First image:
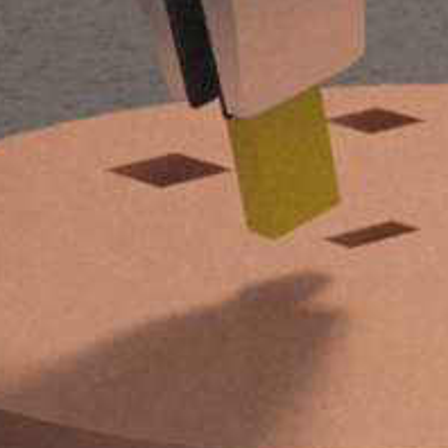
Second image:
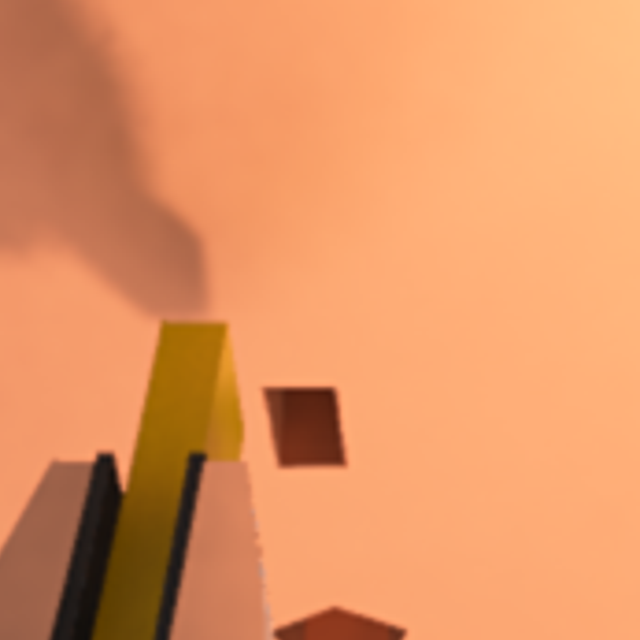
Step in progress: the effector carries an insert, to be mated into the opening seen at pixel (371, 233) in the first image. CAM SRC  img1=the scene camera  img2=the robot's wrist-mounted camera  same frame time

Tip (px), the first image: (294, 216)
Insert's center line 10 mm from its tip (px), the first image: (279, 134)
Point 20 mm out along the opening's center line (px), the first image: (369, 61)
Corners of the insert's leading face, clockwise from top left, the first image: (247, 231), (314, 193), (341, 202), (274, 240)
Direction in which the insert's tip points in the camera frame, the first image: [0.17, 0.87, 0.46]
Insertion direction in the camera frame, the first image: [0.02, 0.95, 0.31]
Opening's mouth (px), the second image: (306, 429)
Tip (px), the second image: (204, 377)
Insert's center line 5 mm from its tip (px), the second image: (194, 428)
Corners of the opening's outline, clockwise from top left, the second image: (264, 388), (334, 388), (345, 467), (279, 468)
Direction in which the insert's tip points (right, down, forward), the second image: [-0.01, -0.73, 0.69]
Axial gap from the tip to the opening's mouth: 6 mm
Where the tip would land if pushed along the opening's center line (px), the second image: (210, 302)
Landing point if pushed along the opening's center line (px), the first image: (295, 272)

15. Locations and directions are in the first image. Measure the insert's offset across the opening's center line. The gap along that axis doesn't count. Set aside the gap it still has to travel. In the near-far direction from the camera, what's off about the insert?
It's too near the camera.

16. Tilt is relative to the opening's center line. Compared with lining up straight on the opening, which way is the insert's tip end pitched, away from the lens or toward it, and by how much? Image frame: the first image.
Away from the lens, 10°

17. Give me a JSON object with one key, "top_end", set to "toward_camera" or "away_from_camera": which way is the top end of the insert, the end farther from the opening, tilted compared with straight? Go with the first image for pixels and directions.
{"top_end": "toward_camera"}

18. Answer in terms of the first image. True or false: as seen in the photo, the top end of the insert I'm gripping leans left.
True

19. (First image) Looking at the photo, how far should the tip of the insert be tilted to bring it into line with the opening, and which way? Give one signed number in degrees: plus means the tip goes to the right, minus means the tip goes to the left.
-9°

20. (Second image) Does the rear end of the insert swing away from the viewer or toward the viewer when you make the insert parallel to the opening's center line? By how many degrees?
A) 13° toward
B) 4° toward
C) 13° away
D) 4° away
C

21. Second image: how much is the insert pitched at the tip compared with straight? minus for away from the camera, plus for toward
-13°

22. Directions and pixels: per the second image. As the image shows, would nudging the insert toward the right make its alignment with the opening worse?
No
